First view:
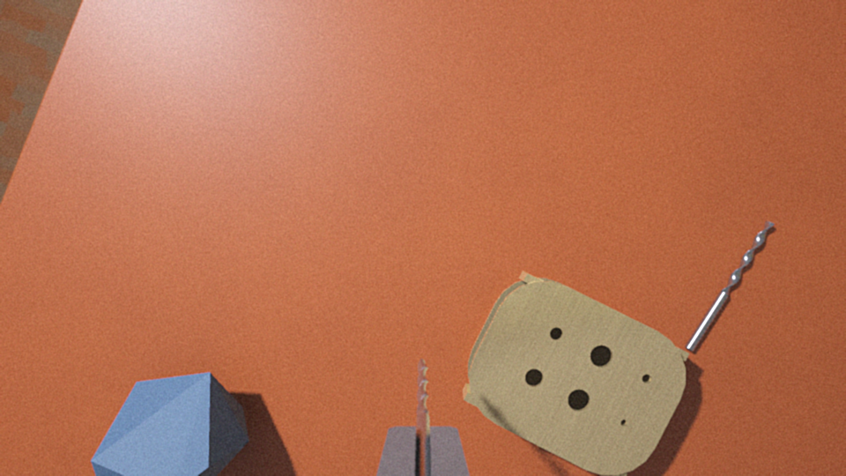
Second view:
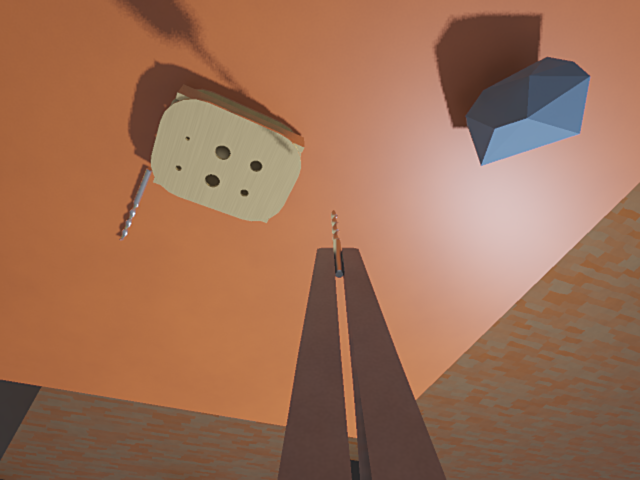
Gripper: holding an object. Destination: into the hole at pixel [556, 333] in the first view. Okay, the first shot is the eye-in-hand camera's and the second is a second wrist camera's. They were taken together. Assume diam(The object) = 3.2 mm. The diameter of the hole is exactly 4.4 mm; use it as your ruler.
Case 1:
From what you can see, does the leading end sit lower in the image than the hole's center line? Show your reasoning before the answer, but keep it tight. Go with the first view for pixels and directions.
Leading end at [422, 363], hole at [556, 333]
Gap along the axis ≈ 25.9 mm
Pushed straight in, it lands at [426, 344]
Its miss has a component of 11.4 px toward the bottom of the picture
Scale that way ≈ 2.94 px/mm
Offset = 11.4 / 2.94 = 3.9 mm
Answer: yes
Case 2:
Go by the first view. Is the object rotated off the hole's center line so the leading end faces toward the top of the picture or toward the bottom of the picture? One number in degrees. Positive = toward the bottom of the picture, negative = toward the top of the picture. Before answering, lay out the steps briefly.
Leading end at [422, 363]
30 mm back along its center line: [422, 418]
If it were straight, that would be at [417, 394]
The difference has a component of 24.9 px toward the bottom of the picture
At about 4.19 px/mm, that's 24.9 / 4.19 = 5.9 mm
Its tail end leans asin(5.9 / 30) = 11° that way, so its leading end points toward the top of the picture
Answer: -11
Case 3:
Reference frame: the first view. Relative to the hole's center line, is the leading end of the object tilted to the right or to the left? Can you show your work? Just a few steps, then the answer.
Leading end at [422, 363]
30 mm back along its center line: [422, 418]
If it were straight, that would be at [417, 394]
The difference has a component of 5.7 px to the right
At about 4.21 px/mm, that's 5.7 / 4.21 = 1.4 mm
Its tail end leans asin(1.4 / 30) = 3° that way, so its leading end points to the left
Answer: left
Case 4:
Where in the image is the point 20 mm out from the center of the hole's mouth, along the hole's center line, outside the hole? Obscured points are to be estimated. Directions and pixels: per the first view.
[570, 346]
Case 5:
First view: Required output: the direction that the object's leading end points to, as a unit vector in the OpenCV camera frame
[0.00, -0.21, 0.98]
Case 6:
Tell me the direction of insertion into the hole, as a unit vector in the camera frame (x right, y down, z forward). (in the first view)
[0.05, -0.02, 1.00]
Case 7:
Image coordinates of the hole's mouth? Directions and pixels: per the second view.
[244, 192]
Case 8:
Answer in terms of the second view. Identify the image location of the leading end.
[334, 212]
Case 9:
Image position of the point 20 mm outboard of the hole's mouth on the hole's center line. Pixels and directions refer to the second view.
[239, 215]
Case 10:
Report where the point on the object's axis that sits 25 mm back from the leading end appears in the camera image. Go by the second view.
[336, 237]
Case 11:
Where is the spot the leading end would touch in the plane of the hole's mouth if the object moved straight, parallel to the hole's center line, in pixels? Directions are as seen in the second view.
[330, 184]
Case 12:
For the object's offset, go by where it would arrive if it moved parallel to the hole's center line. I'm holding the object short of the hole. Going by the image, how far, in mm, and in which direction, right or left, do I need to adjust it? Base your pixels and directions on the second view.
43.4 mm, left
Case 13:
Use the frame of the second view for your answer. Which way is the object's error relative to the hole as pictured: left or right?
Right
